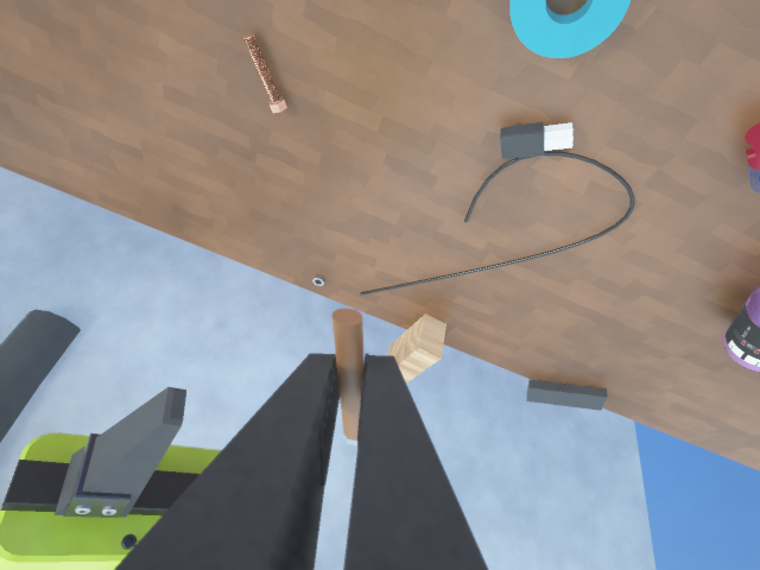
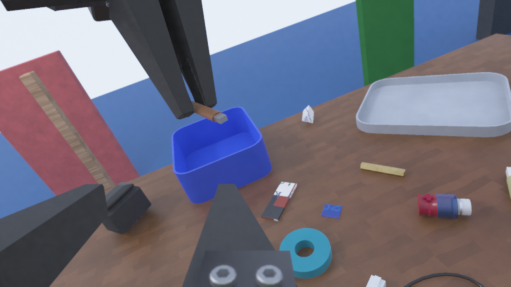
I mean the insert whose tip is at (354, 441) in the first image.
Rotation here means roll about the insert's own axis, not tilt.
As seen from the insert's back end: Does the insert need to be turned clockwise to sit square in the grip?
No
